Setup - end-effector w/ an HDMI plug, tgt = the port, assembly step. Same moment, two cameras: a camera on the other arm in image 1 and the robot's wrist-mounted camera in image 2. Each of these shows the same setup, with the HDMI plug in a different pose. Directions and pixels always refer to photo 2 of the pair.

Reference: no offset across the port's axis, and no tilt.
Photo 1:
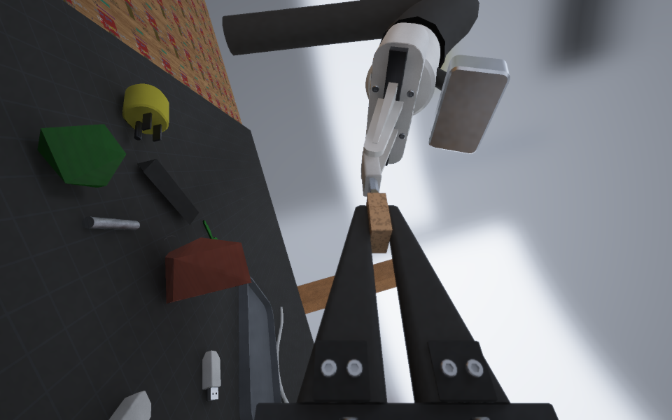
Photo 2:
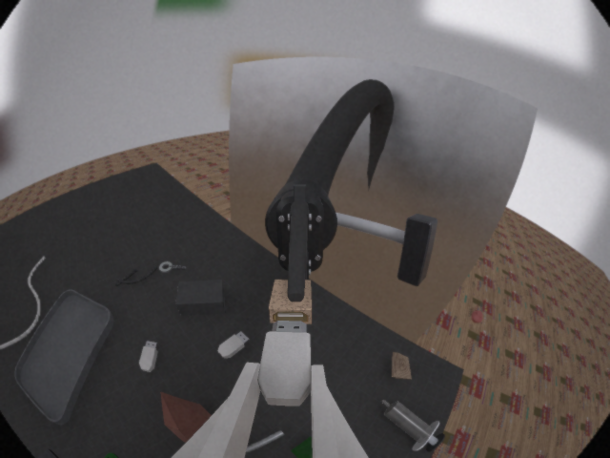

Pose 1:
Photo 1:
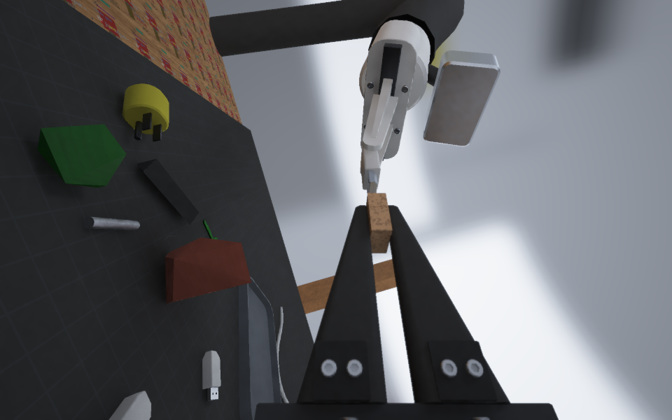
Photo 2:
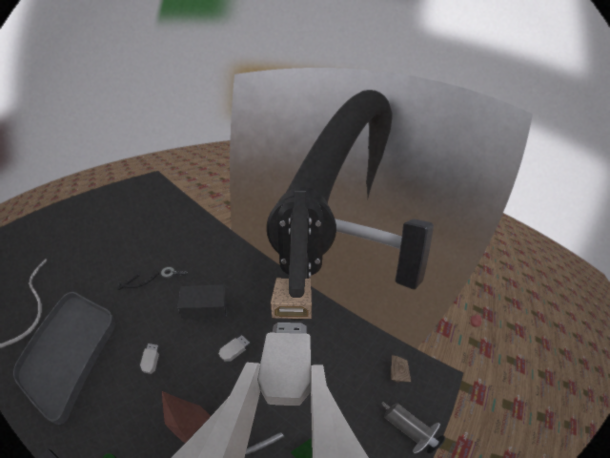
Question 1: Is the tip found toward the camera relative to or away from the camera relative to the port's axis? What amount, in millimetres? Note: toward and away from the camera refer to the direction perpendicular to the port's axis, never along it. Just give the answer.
0.0 mm
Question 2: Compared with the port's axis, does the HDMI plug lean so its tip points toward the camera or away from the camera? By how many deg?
0°
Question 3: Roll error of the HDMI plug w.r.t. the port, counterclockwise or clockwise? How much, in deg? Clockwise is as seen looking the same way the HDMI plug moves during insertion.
0°
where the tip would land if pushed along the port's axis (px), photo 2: [291, 311]
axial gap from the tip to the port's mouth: 10.5 mm
